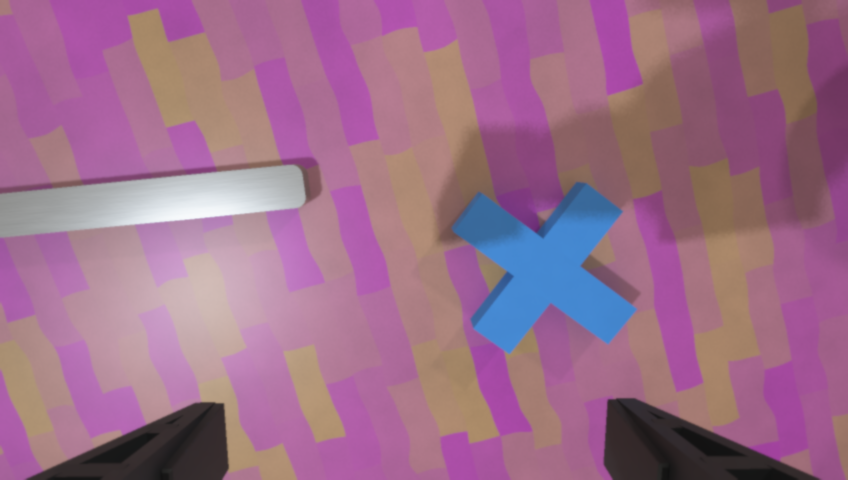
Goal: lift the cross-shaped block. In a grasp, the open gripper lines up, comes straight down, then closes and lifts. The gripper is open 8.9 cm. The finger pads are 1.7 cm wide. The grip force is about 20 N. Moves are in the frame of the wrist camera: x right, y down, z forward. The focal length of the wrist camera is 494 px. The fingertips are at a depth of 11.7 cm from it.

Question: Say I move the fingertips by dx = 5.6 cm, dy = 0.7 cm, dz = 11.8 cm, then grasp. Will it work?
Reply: No.

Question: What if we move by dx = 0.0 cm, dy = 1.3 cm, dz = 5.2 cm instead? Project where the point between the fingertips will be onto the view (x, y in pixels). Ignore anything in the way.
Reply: (419, 411)

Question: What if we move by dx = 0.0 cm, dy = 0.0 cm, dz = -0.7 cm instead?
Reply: (416, 445)
